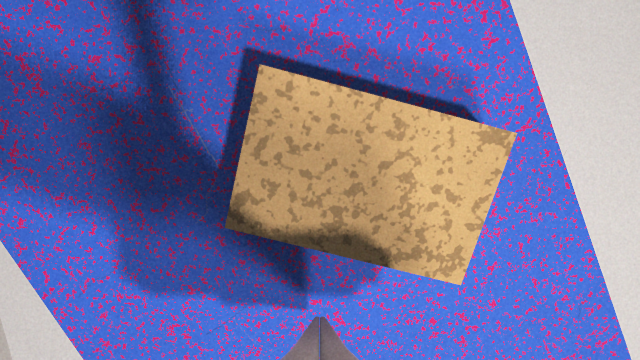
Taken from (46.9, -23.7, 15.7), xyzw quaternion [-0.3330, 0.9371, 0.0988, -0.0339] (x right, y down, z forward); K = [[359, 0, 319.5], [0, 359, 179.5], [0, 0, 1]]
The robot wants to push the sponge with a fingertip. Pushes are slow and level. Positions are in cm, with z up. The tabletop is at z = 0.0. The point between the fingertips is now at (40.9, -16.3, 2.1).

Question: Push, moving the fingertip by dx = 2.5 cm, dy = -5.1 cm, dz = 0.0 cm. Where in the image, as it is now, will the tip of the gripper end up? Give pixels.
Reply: (352, 209)

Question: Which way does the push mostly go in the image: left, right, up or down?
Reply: up

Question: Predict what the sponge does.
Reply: It slides along with almost no turn.
